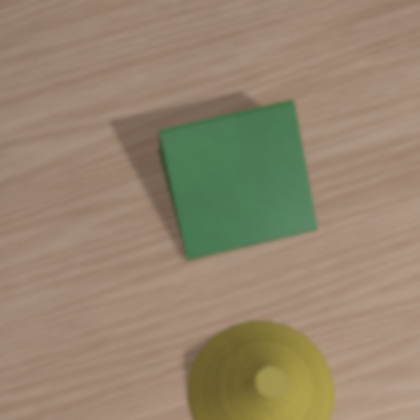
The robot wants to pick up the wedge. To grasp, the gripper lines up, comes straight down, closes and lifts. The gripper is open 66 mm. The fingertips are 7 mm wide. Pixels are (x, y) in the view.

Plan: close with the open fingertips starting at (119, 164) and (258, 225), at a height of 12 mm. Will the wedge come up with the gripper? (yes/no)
no
